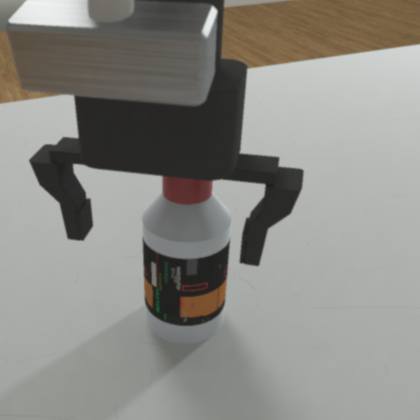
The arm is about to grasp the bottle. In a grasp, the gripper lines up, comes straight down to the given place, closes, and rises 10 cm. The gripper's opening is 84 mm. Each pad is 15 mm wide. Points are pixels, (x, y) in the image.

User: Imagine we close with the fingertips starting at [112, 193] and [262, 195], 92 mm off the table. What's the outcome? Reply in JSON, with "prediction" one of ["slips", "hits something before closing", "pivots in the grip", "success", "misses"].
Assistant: {"prediction": "success"}
